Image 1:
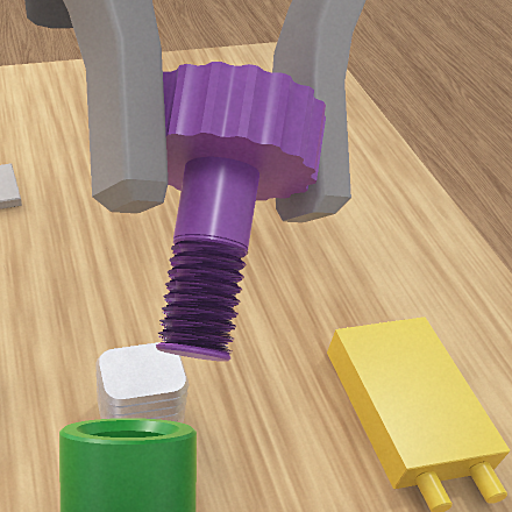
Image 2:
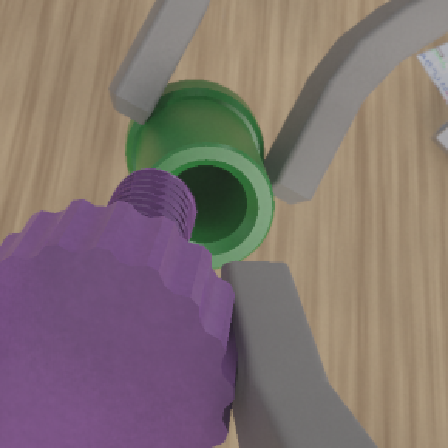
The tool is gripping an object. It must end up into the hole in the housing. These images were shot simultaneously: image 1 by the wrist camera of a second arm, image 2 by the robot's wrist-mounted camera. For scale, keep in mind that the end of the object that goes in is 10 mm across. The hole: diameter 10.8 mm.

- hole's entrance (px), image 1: (127, 428)
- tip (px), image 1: (192, 355)
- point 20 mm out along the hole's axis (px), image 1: (127, 271)
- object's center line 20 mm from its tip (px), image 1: (216, 203)
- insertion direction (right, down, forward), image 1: [0.00, 1.00, 0.04]
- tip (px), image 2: (154, 206)
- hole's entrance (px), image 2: (206, 208)
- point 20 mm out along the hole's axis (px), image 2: (222, 289)
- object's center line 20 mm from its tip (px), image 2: (118, 296)
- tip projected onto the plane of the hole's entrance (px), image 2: (152, 174)
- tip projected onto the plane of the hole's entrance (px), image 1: (192, 429)

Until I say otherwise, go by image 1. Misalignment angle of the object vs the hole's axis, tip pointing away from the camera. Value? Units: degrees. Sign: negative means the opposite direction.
-7

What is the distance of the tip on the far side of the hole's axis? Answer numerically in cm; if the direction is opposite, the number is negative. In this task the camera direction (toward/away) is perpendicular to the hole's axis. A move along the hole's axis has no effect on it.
0.0

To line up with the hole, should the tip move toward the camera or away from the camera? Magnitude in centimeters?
0.0 cm
